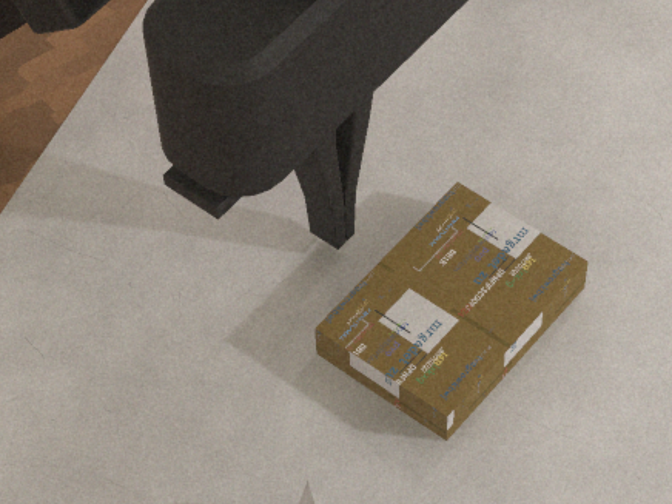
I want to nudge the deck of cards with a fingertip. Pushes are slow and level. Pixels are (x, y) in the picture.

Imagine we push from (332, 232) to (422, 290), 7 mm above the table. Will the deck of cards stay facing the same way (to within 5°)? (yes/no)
yes
